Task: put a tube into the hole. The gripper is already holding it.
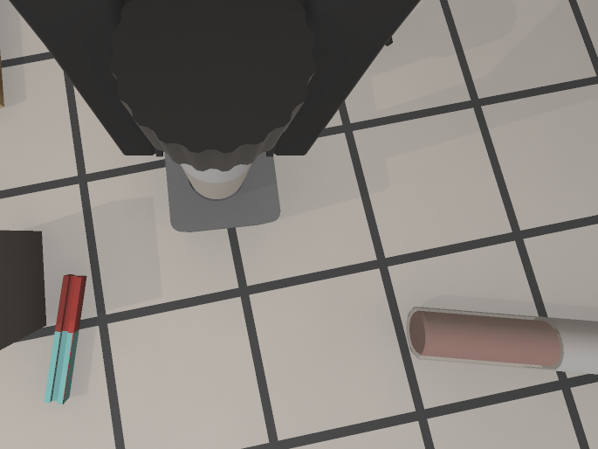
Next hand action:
It's lined up and straight, so slide it straight in.

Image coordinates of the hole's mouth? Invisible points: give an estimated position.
(216, 172)

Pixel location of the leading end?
(216, 170)

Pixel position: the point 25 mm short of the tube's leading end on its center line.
(216, 158)

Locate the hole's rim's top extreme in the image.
(216, 143)

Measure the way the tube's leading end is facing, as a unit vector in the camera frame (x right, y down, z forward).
[0.01, 0.19, 0.98]

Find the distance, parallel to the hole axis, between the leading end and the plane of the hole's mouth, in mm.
Unclear from nearly end-on: roughly 0 to 11 mm. A look from the side would settle it.

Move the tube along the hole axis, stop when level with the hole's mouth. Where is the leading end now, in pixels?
(216, 171)

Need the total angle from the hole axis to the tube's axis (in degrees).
0
